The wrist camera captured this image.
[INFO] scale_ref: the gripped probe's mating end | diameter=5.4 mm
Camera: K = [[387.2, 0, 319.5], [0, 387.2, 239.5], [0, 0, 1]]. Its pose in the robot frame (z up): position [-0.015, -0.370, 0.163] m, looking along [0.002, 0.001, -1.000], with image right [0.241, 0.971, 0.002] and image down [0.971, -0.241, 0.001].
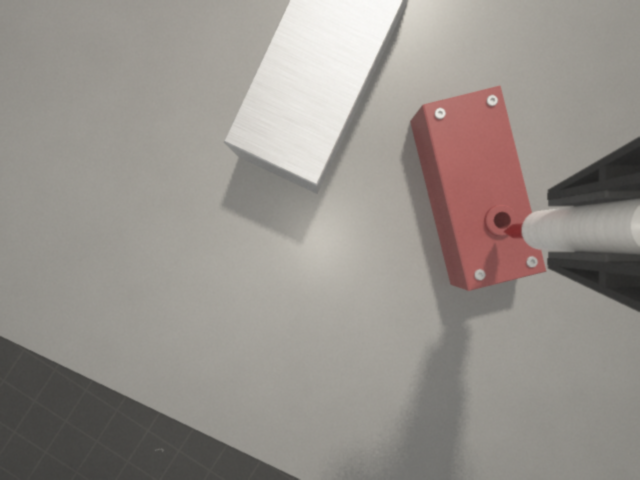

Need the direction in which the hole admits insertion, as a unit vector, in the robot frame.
[0.00, 0.00, -1.00]
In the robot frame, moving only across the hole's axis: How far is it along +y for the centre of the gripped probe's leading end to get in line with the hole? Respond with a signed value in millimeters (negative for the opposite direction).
1.7
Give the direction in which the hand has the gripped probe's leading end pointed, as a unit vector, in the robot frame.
[0.00, 0.00, -1.00]
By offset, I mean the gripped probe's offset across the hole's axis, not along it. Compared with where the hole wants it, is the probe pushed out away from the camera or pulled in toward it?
Pulled in
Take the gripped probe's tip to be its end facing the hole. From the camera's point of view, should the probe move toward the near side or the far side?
Toward the far side.
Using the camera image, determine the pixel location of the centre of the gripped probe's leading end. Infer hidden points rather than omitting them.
[504, 231]
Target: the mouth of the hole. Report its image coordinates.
[502, 220]
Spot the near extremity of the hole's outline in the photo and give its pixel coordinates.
[493, 220]
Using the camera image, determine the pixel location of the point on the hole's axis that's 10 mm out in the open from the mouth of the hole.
[515, 218]
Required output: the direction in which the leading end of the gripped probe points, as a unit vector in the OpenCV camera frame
[-0.01, 0.00, 1.00]
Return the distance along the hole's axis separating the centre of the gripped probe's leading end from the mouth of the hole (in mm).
3.2 mm
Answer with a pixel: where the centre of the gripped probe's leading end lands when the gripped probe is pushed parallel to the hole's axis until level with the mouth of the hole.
[500, 231]
